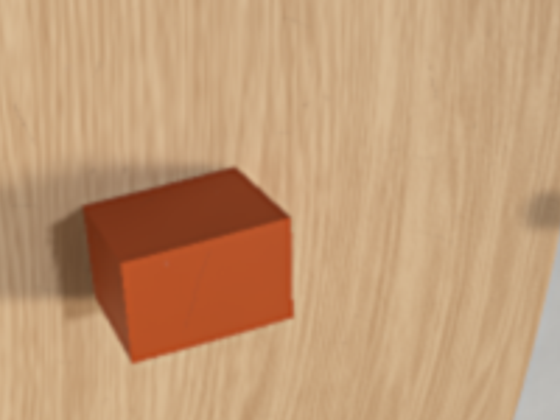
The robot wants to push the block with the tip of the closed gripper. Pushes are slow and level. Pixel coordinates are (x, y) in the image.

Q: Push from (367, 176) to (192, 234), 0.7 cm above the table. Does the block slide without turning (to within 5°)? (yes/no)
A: yes
